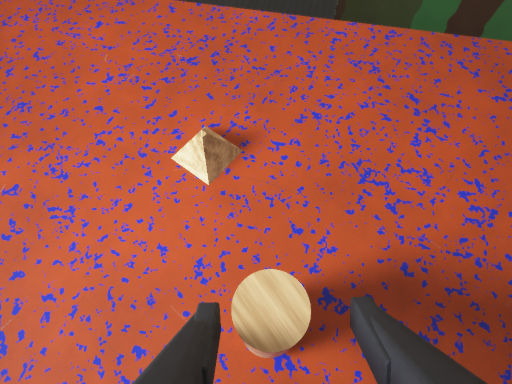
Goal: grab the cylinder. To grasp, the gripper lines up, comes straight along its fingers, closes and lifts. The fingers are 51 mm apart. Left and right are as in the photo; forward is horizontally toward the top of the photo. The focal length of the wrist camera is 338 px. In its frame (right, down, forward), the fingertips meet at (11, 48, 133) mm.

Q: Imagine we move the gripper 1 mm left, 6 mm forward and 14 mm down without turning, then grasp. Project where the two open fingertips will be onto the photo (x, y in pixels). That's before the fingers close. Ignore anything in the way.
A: (222, 307) and (338, 302)

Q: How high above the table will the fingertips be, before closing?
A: 24 mm

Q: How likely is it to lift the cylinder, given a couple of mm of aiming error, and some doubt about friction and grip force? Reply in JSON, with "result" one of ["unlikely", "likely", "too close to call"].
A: {"result": "likely"}

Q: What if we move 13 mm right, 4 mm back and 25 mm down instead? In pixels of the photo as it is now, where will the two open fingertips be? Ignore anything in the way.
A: (255, 334) and (367, 330)
